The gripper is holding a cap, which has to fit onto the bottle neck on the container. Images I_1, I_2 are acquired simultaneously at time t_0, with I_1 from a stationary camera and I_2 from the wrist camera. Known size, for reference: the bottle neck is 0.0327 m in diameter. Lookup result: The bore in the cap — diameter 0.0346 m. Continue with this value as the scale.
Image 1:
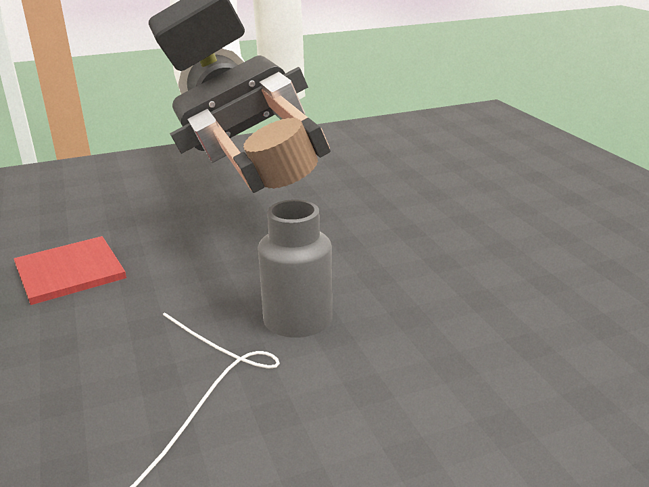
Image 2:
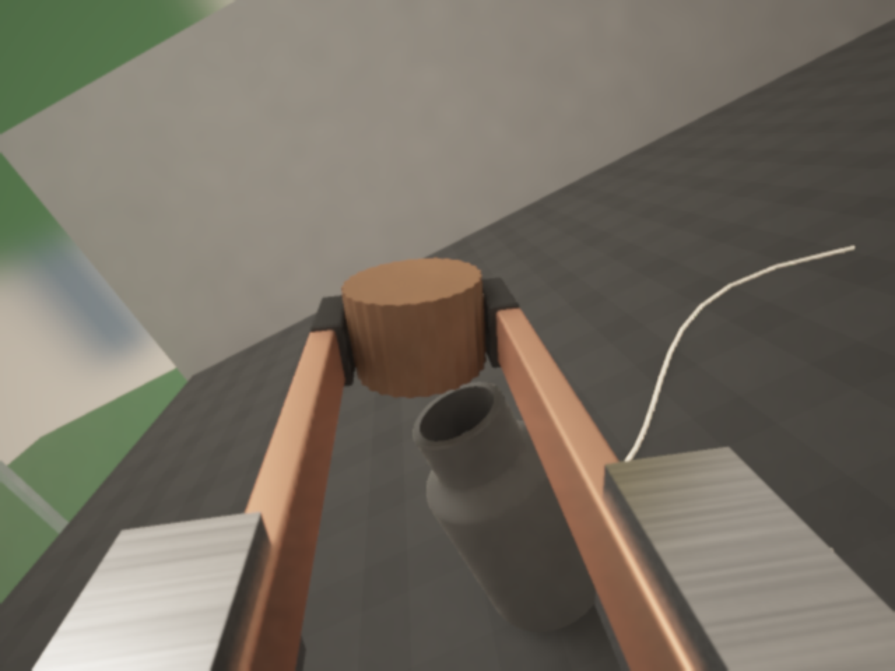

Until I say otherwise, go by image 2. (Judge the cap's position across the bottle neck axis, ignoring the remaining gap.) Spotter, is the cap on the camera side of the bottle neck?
Yes

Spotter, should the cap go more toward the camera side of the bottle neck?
No

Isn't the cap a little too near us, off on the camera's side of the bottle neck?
Yes

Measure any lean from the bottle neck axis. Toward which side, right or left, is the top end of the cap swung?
right

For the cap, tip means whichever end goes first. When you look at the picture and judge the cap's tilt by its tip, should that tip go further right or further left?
The tip should go further right.

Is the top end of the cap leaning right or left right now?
Right

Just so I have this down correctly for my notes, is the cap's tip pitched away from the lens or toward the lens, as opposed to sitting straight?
Away

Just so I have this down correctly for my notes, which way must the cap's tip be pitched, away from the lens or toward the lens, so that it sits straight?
Toward

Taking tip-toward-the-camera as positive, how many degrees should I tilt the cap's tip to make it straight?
6.4 degrees
